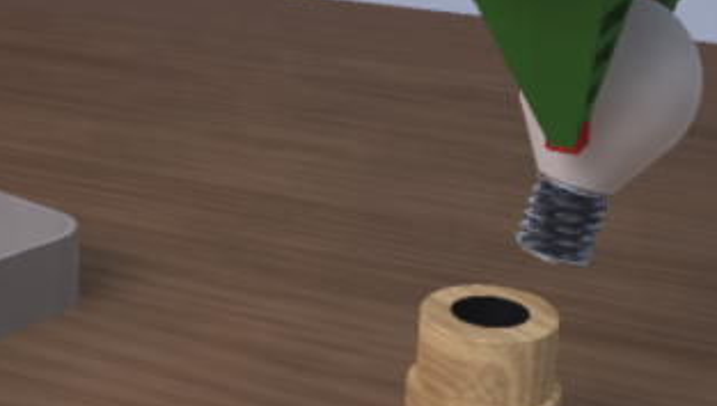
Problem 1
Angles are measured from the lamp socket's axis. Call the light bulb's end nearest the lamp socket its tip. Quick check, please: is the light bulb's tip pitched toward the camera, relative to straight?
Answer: Yes
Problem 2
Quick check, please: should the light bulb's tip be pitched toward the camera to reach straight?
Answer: No
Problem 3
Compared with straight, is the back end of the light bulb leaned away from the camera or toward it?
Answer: Away from the camera
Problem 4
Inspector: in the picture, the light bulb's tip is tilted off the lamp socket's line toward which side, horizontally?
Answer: Left
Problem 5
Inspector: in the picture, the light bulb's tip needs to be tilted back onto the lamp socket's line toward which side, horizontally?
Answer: Right
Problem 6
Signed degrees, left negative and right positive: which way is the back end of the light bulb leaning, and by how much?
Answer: +13°
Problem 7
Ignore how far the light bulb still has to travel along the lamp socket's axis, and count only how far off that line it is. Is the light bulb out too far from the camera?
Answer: No
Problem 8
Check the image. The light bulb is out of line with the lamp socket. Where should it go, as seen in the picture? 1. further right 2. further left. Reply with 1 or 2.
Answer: 2
